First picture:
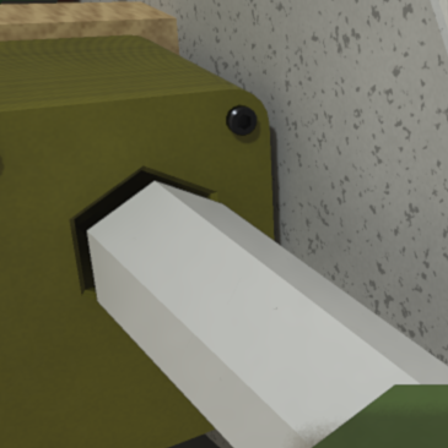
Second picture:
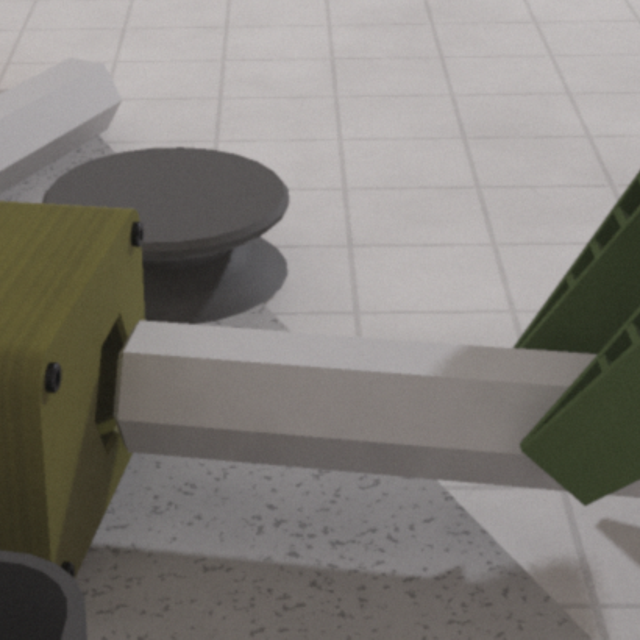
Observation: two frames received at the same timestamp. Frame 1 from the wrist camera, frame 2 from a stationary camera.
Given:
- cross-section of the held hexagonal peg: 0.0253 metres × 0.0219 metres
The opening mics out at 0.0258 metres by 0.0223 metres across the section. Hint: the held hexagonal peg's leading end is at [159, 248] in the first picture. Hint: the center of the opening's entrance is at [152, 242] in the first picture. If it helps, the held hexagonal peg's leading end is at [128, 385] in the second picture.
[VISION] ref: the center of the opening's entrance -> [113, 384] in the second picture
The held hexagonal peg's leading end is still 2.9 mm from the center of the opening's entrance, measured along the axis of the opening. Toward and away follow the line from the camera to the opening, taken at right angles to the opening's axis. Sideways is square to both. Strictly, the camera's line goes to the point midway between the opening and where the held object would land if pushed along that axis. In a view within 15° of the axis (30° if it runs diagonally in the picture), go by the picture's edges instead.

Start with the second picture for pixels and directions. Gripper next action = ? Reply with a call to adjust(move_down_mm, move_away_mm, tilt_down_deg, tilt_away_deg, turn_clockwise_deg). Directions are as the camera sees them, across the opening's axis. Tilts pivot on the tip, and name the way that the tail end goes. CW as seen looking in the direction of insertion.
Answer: adjust(0.0, 0.0, 0, 0, 0)
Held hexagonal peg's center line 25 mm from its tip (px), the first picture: [229, 309]
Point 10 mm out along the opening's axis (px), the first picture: [177, 264]
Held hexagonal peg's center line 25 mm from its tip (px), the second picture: [254, 395]
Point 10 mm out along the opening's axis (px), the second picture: [163, 388]
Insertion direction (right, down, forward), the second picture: [-0.98, -0.05, 0.19]
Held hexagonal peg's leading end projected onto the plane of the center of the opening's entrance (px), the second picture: [113, 384]
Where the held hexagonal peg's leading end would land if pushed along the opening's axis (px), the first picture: [152, 242]
